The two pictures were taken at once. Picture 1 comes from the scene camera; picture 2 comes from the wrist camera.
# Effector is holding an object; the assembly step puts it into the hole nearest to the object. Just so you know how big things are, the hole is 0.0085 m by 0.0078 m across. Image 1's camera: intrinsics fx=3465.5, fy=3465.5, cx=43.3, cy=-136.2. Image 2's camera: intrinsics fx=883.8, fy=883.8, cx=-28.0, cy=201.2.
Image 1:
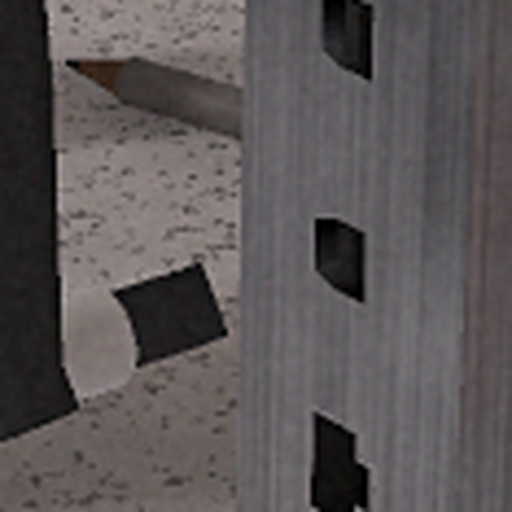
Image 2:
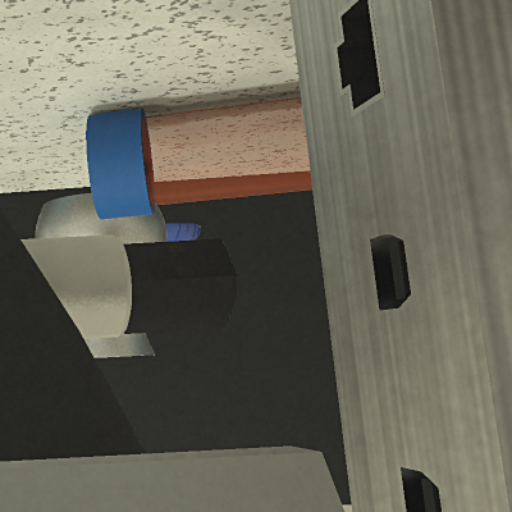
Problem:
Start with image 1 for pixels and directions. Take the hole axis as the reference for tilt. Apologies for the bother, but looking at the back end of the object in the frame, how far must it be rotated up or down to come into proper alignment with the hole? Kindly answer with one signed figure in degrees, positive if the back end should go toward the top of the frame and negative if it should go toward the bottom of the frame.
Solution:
-3°
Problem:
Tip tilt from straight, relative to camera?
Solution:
2° toward the camera.
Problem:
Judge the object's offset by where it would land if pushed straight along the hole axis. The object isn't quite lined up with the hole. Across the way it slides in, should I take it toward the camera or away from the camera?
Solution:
toward
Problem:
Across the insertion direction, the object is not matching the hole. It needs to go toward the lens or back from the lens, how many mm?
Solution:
Toward the lens, 0.7 mm.
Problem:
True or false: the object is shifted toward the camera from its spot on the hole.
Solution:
False
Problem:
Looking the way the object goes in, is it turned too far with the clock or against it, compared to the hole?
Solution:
Against it
